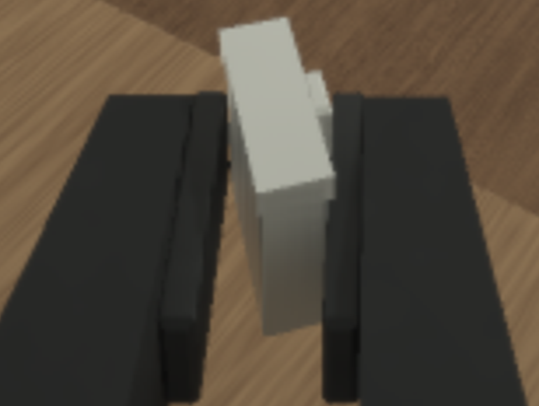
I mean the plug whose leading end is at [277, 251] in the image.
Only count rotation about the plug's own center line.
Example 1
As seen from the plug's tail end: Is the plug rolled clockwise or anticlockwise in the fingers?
anticlockwise
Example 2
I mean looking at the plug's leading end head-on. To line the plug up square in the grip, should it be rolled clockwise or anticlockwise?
anticlockwise
